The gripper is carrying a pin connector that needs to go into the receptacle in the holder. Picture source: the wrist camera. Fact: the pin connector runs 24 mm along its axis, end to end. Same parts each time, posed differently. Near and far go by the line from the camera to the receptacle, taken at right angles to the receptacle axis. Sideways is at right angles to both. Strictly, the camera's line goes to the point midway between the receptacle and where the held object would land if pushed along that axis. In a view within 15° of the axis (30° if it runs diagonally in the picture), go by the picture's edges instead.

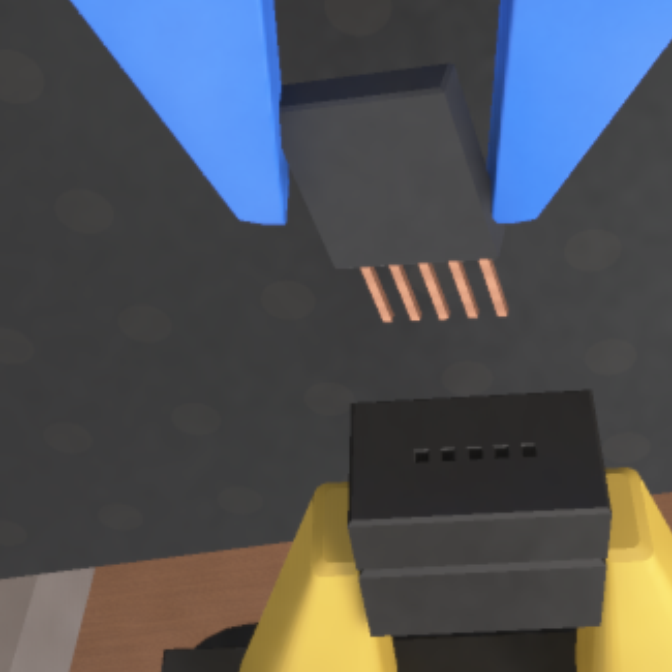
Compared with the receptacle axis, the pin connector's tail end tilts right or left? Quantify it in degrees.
12° left
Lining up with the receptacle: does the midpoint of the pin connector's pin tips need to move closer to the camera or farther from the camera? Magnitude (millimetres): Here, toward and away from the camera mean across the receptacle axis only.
1.0 mm closer
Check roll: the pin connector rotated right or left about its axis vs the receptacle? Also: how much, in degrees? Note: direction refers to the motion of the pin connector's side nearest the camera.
13° left
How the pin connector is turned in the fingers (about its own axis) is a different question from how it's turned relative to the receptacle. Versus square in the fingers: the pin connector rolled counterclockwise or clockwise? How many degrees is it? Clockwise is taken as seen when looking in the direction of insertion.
14° clockwise
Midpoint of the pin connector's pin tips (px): (444, 315)
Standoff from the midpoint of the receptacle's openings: 19.0 mm

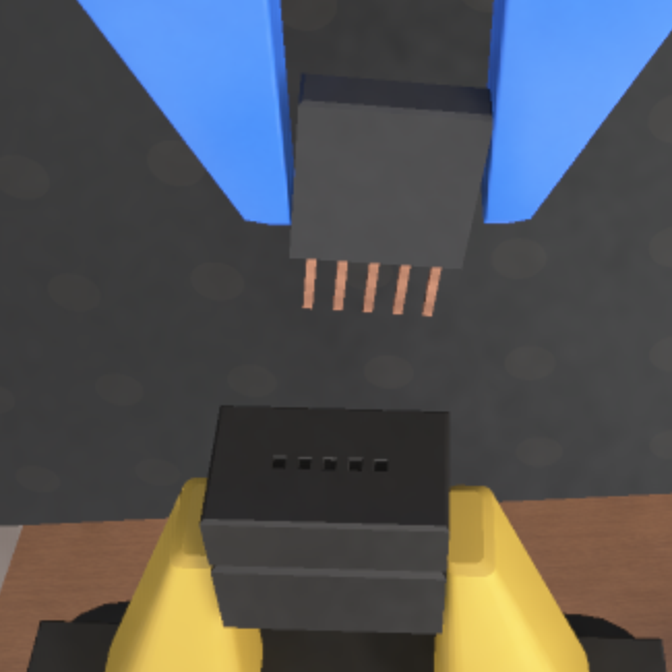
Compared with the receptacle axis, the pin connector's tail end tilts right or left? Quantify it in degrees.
6° right
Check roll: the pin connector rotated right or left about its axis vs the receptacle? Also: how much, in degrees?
2° right
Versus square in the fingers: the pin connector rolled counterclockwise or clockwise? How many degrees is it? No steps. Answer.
0°
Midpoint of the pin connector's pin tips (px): (367, 308)
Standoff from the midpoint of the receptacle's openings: 23.8 mm

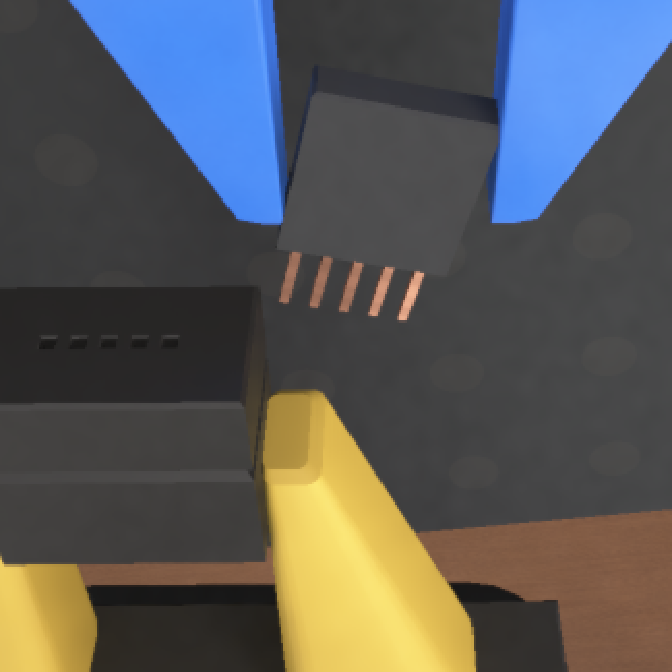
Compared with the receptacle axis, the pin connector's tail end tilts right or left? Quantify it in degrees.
12° right
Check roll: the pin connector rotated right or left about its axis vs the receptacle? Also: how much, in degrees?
0°
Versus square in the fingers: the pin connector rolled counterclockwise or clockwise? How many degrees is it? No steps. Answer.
0°
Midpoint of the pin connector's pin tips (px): (343, 308)
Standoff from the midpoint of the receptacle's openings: 1.4 mm

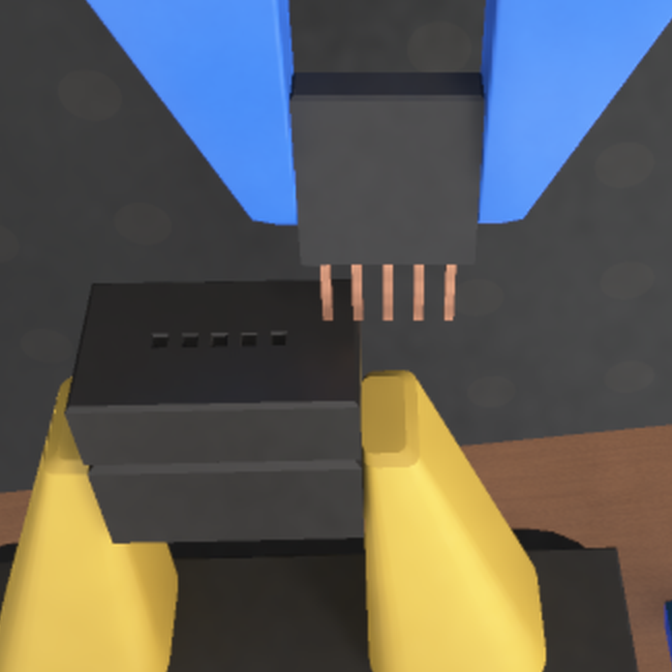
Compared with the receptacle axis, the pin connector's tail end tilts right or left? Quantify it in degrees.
1° right
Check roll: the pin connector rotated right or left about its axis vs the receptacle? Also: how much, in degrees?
1° left
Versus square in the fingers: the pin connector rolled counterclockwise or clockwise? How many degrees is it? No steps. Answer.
0°
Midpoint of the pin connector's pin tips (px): (388, 317)
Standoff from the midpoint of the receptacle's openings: 2.7 mm

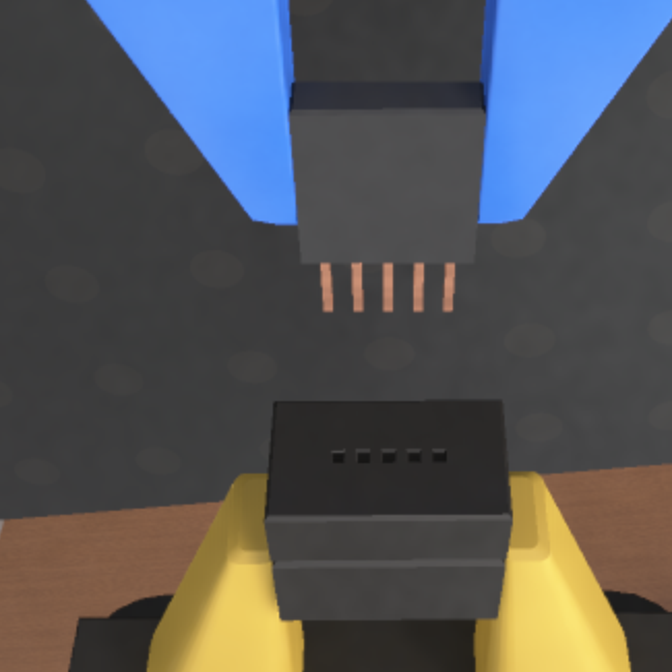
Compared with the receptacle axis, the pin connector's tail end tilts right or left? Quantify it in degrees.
0°
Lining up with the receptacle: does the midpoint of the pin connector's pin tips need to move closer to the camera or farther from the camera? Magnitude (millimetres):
0.0 mm
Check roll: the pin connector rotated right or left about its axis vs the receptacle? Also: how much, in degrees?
0°
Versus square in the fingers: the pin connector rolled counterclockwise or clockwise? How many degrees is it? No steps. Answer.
0°
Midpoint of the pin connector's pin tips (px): (388, 307)
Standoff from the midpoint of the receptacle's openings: 23.6 mm

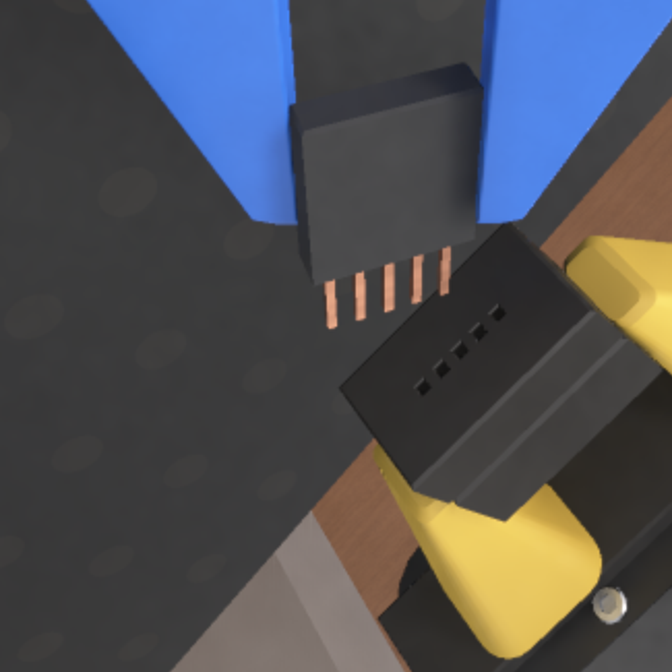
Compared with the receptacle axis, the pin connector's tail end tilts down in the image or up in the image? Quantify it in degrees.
33° up
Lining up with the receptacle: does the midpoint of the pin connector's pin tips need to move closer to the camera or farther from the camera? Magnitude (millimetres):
0.1 mm farther
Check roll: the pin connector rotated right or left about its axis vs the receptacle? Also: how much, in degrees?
11° left
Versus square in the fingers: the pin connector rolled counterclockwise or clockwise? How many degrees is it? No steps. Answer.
21° counterclockwise
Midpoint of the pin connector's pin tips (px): (387, 307)
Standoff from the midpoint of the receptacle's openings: 14.6 mm

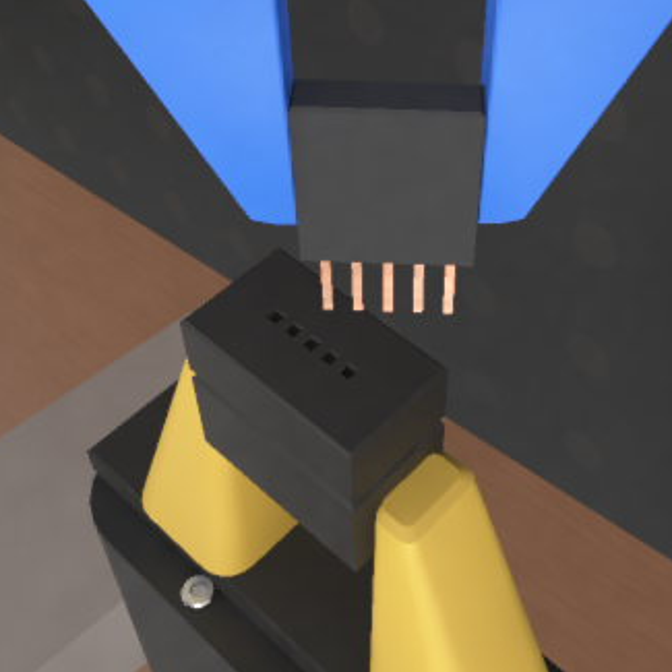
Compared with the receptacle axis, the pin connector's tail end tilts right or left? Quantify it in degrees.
0°
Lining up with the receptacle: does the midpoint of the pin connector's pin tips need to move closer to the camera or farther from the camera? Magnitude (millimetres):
8.2 mm farther
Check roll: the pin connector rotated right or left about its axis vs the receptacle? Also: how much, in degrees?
40° right
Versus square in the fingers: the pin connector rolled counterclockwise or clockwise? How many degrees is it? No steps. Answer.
3° clockwise
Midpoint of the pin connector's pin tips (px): (388, 307)
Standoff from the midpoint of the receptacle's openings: 15.1 mm

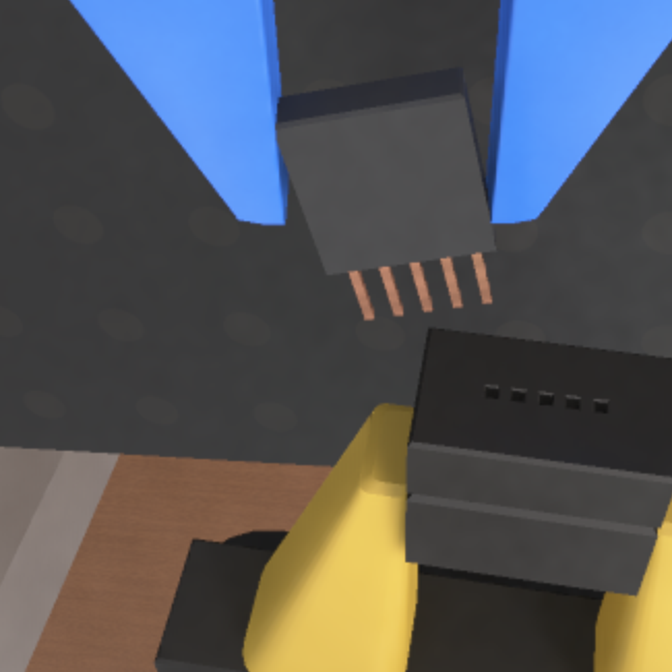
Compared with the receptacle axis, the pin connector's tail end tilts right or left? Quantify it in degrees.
12° left
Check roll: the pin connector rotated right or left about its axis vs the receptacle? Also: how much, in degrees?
10° right
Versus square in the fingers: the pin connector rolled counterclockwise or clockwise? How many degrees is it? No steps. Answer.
0°
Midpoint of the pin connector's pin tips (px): (428, 307)
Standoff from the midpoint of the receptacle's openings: 12.9 mm
